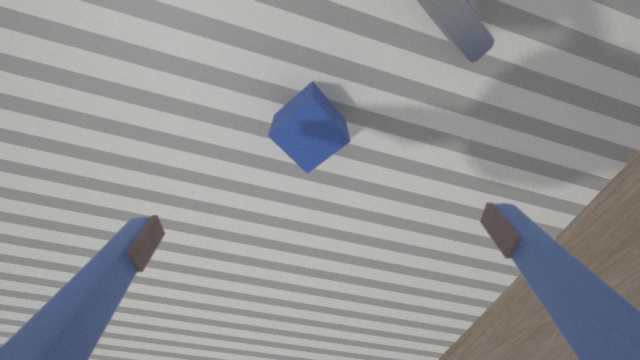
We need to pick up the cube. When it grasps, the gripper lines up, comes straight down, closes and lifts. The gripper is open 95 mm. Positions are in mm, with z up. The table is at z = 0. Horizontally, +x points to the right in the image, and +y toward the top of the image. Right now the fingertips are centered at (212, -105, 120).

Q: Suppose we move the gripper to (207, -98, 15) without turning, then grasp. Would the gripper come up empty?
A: Yes

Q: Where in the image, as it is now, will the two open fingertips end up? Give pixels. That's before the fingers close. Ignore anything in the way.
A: (226, 93) and (392, 87)

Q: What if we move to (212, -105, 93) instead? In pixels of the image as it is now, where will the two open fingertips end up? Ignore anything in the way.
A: (192, 176) and (448, 166)

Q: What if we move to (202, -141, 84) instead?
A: (196, 232) and (402, 224)

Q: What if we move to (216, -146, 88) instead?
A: (226, 245) and (434, 238)

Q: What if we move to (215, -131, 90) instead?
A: (217, 224) and (440, 216)

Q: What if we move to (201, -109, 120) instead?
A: (130, 233) and (444, 222)

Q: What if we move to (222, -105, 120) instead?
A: (196, 223) and (515, 211)

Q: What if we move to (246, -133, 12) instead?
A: (298, 145) and (445, 140)

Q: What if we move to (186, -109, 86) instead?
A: (134, 175) and (374, 166)
